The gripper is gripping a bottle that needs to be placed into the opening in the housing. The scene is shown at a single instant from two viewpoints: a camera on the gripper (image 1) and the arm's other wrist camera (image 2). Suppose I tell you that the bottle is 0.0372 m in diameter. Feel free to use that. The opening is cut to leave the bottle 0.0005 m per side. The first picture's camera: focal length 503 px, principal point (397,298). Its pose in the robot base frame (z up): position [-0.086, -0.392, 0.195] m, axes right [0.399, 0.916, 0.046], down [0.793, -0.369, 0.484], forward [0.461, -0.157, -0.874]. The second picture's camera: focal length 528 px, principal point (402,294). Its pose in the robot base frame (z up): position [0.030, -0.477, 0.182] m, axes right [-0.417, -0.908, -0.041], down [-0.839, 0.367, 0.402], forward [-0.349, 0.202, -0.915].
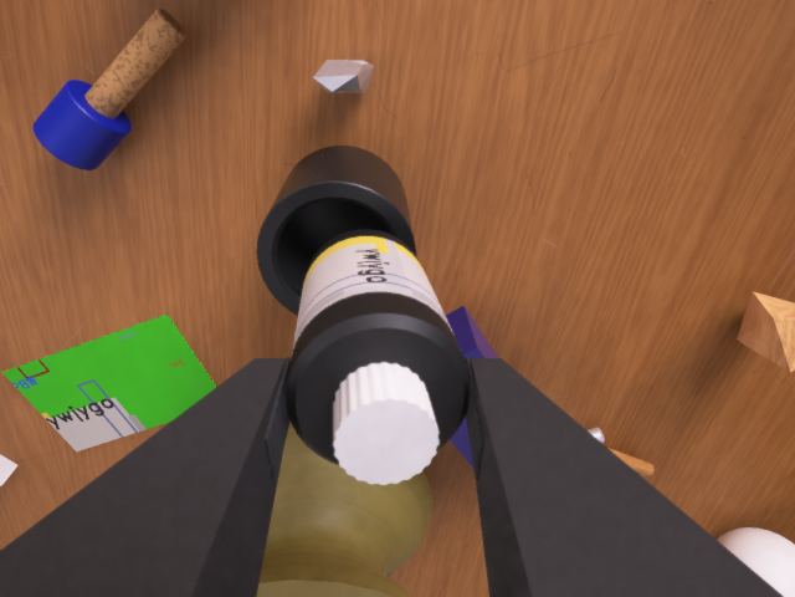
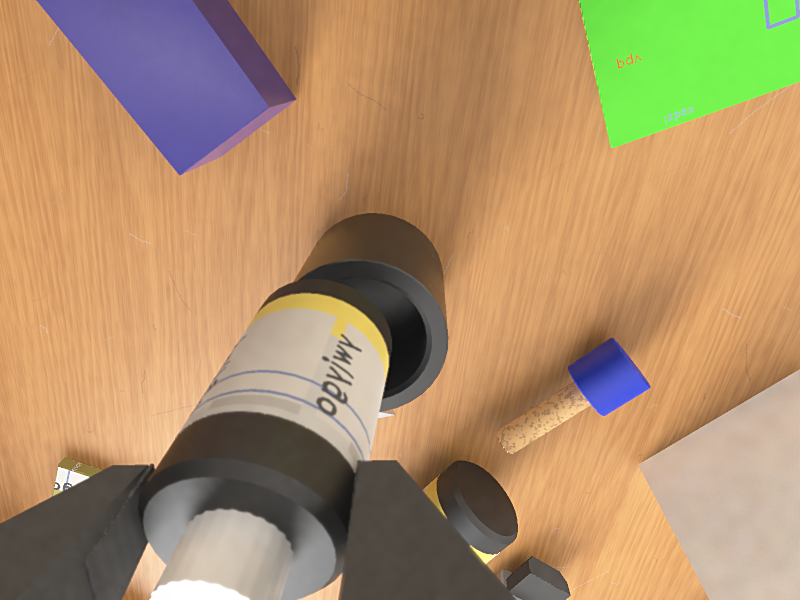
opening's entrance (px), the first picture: (337,259)
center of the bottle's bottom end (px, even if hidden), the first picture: (364,285)
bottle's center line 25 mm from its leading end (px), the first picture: (369,320)
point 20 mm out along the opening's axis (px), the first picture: (333,289)
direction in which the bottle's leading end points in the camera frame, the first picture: [-0.11, -0.39, 0.91]
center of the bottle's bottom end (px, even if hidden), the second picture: (325,335)
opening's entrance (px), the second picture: (360,341)
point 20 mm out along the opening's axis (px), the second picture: (351,379)
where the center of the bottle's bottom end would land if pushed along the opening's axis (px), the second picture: (329,323)
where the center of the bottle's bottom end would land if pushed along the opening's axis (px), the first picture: (365,275)
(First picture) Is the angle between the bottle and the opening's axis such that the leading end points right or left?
left
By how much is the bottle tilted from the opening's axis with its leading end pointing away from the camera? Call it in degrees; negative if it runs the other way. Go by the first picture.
6
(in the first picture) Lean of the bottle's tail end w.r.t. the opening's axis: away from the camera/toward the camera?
toward
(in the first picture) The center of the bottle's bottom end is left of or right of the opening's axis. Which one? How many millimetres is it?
9.2 mm right
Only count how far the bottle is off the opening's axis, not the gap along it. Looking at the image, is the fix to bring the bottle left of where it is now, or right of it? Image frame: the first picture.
The fix is to bring it left.
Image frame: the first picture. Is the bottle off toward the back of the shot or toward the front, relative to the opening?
Toward the back
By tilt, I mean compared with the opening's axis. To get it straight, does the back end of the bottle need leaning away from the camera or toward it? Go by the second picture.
Toward the camera
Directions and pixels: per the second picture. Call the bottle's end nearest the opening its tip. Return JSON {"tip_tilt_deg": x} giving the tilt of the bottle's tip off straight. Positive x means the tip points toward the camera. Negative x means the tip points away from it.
{"tip_tilt_deg": 7}
